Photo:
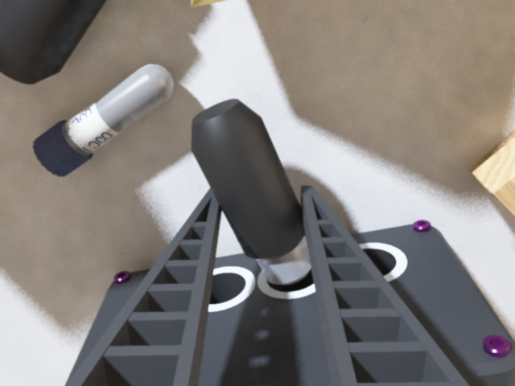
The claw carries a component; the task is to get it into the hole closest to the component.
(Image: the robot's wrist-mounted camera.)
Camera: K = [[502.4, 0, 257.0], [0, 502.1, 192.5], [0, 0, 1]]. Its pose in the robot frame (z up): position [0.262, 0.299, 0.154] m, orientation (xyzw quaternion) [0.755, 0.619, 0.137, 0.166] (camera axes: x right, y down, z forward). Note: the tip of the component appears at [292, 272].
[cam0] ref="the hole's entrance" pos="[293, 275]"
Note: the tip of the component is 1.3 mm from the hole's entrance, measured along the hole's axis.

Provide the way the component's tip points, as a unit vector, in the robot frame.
[0.98, 0.21, -0.01]
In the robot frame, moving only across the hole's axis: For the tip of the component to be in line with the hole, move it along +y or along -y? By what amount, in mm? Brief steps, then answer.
Move right ≈ 0.1 mm, along [0.00, 1.00, -0.05]
Move to the far side ≈ 0.2 mm, along [0.00, -0.05, -1.00]
y: 0.1 × 1.0 + 0.2 × -0.05 = 0.1 mm
=> +y, 0.1 mm
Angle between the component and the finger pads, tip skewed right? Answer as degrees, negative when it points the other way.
22
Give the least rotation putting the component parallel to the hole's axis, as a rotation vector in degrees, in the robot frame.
[0, 0, -12]
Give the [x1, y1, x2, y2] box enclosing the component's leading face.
[275, 260, 309, 284]
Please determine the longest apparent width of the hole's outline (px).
54 px
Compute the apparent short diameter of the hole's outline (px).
31 px
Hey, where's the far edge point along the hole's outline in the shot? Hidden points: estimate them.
[290, 261]
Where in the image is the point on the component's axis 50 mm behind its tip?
[224, 130]
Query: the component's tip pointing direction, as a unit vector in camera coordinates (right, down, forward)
[0.39, 0.83, 0.39]
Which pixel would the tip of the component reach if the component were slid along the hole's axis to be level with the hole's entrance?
[293, 276]
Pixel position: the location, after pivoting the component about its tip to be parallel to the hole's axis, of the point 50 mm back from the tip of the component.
[261, 118]
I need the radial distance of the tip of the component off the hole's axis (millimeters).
0.2 mm
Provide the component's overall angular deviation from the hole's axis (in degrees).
12 degrees
